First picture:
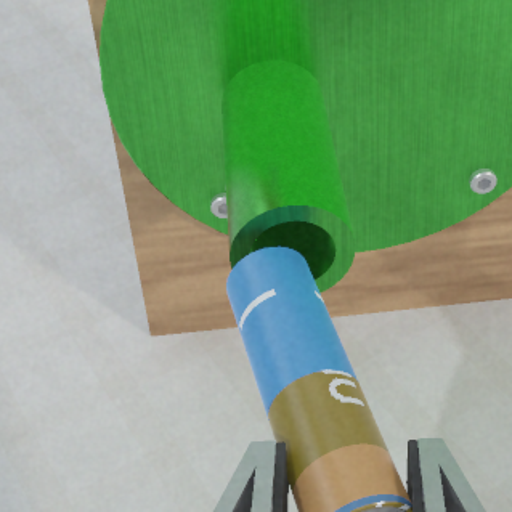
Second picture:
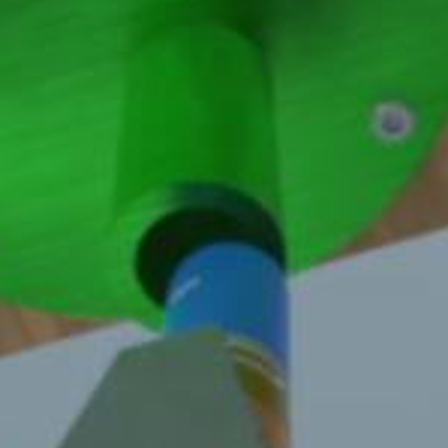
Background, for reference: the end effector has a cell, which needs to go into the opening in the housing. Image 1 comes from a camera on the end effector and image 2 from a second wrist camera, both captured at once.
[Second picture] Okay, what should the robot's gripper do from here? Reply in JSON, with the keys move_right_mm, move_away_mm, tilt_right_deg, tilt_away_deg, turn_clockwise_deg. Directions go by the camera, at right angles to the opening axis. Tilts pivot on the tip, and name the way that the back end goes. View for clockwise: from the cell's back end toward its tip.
{"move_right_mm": -3.9, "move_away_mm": -3.7, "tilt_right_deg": 2, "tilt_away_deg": 11, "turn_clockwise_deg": 0}
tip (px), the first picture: x=267, y=277
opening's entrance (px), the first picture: x=292, y=254
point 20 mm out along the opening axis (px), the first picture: x=304, y=342
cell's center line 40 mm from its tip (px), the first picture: x=342, y=475
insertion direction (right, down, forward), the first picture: [-0.12, -0.56, 0.82]
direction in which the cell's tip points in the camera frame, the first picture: [-0.30, -0.55, 0.78]
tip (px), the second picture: x=229, y=300
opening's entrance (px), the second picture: x=196, y=262
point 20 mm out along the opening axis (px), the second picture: x=194, y=359
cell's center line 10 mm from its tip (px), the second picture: x=226, y=333
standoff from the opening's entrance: 2 mm
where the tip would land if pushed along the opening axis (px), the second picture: x=229, y=289
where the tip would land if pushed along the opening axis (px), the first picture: x=266, y=268
